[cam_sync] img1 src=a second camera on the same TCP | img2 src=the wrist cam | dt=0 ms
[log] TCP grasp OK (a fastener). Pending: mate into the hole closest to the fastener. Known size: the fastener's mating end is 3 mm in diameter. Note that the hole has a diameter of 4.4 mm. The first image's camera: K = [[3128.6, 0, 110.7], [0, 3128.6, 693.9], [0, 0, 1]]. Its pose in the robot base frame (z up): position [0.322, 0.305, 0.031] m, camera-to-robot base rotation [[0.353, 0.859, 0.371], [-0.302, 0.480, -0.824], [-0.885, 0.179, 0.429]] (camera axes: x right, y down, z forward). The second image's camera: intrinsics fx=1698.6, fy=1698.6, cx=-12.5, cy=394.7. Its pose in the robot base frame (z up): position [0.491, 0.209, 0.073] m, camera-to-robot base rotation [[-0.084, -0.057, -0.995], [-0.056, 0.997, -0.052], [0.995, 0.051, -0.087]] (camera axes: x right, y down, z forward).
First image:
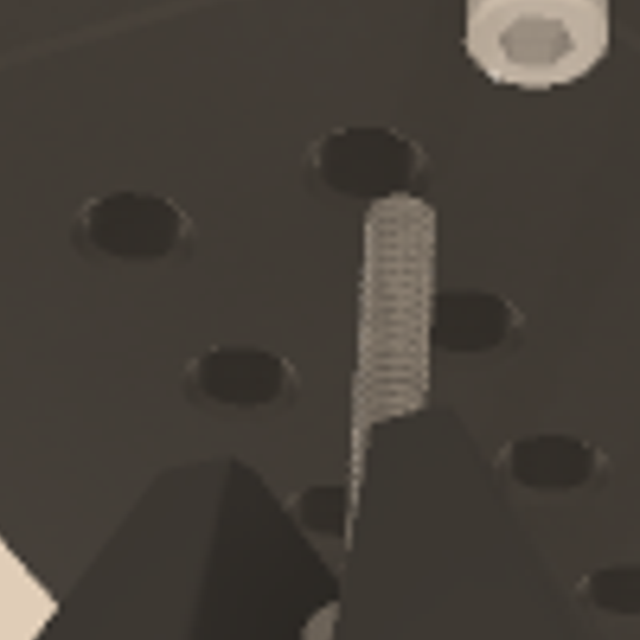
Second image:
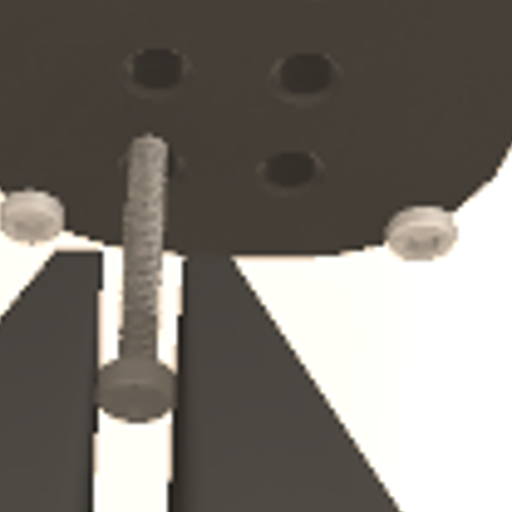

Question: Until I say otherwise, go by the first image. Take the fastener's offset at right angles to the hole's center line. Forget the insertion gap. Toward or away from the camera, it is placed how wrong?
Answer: Too far away from the camera
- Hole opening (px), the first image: [365, 173]
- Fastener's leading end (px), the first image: [401, 216]
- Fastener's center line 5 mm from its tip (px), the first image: [395, 307]
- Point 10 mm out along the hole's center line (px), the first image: [353, 359]
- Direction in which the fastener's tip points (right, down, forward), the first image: [0.09, -0.84, 0.54]
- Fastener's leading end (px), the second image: [148, 147]
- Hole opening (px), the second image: [152, 169]
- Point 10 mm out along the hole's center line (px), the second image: [147, 270]
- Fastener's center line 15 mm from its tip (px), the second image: [140, 302]
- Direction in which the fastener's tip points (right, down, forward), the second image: [0.09, -0.84, 0.53]
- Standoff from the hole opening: 0.1 mm
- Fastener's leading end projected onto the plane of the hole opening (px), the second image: [148, 145]
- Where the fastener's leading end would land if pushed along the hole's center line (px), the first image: [401, 214]
